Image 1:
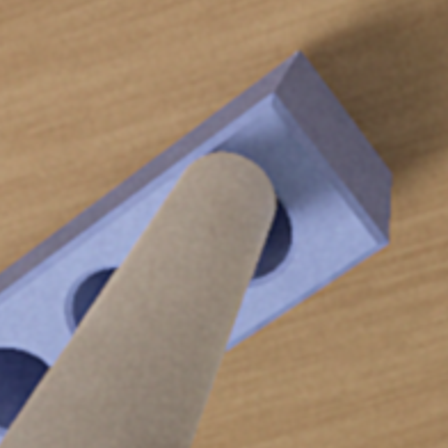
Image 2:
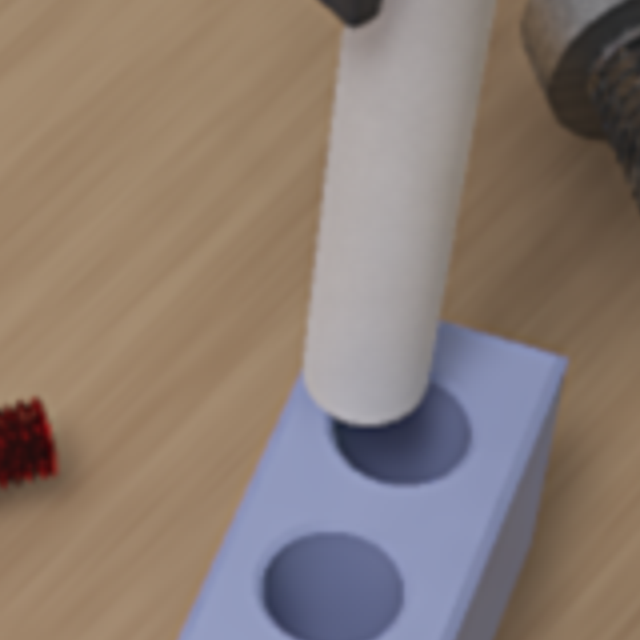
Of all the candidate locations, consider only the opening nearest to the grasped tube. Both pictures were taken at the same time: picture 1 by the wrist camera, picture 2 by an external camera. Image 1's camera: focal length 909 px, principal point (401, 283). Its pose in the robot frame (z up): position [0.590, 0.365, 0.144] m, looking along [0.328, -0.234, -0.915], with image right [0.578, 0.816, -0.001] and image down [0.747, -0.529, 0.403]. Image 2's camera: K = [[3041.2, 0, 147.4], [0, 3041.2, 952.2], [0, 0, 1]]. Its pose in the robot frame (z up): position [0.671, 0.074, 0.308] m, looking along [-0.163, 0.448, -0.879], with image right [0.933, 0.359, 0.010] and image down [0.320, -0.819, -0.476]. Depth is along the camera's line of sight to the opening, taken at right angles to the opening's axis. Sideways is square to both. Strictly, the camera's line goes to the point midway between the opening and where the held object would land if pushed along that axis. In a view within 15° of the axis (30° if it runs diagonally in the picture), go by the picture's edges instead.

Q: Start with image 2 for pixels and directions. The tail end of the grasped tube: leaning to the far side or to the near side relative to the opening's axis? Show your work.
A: Tip at (364, 377)
50 mm back along its center line: (405, 102)
If it were straight, that would be at (397, 90)
The difference has a component of 10.9 px to the near side
At about 6.65 px/mm, that's 10.9 / 6.65 = 1.6 mm
Its tail end leans asin(1.6 / 50) = 2° that way, so its tip points to the far side
Answer: Near side

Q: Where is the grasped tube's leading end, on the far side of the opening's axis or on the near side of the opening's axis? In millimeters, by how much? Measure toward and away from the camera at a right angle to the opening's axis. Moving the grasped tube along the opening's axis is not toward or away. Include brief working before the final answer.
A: Image 2: tip at (364, 377), opening at (402, 425)
Image 1: tip at (227, 197), opening at (239, 234)
Let g be the gap along the axis, d the offset away from image 2's camera, and s the offset to the right in image 2
s ≈ -5.5 mm
In image 2 it looks 5.3 mm out along the axis: 0.62 g + 0.78 d + 0.01 s = 5.3
In image 1 it looks -4.5 mm out along the axis: 0.39 g - 0.89 d + 0.23 s = -4.5
Solving: g = 2.6 mm, d = 4.8 mm
Answer: 4.8 mm to the far side

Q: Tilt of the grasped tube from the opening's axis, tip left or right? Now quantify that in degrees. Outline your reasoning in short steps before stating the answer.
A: Tip at (364, 377)
50 mm back along its center line: (405, 102)
If it were straight, that would be at (397, 90)
The difference has a component of 10.0 px right
At about 8.95 px/mm, that's 10.0 / 8.95 = 1.1 mm
Its tail end leans asin(1.1 / 50) = 1° that way, so its tip points left
Answer: 1° left

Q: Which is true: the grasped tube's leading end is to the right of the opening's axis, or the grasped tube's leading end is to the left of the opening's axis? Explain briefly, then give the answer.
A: Tip at (364, 377), opening at (402, 425)
Gap along the axis ≈ 2.6 mm
Pushed straight in, it lands at (363, 390)
Its miss has a component of 43.6 px left
Scale that way ≈ 7.9 px/mm
Offset = 43.6 / 7.9 = 5.5 mm
Answer: Left

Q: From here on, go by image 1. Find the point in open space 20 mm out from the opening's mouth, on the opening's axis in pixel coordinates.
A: (216, 282)

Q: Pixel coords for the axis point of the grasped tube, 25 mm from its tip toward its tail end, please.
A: (194, 262)

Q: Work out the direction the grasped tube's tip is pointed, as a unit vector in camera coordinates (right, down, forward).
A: [0.01, -0.44, 0.90]

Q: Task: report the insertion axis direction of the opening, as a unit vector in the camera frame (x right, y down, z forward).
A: [0.00, -0.40, 0.92]

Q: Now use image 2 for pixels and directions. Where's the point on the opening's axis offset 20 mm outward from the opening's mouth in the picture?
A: (416, 321)

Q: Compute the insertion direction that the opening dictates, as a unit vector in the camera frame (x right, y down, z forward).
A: [-0.01, 0.48, 0.88]

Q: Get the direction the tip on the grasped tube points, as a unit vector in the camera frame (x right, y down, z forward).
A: [-0.03, 0.44, 0.90]

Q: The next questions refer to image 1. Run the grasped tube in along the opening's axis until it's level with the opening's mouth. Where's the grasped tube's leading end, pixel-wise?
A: (230, 192)

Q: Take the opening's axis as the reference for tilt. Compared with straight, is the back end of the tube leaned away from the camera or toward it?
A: Away from the camera

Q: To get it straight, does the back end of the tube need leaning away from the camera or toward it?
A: Toward the camera
